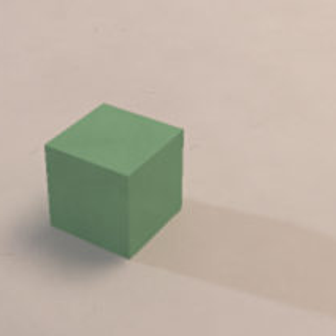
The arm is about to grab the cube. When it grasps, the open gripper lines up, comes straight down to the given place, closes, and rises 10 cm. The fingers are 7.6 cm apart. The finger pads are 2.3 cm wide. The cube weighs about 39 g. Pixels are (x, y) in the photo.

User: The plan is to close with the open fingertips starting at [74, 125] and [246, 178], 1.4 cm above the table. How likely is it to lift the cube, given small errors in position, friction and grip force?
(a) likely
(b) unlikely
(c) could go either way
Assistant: c
